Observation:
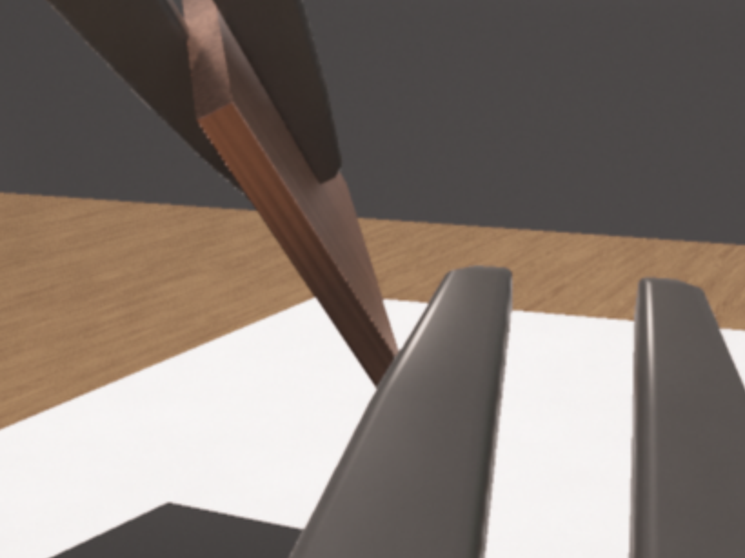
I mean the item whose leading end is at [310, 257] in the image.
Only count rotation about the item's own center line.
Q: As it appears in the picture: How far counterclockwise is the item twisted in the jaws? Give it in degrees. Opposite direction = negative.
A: +1.5

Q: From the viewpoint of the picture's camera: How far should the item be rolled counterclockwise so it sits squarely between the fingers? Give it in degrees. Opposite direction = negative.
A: -1.5

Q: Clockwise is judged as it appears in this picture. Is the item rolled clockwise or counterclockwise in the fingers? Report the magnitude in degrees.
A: counterclockwise, 1.5 degrees

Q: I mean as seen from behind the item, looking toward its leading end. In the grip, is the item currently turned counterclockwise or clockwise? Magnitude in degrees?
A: clockwise, 1.5 degrees
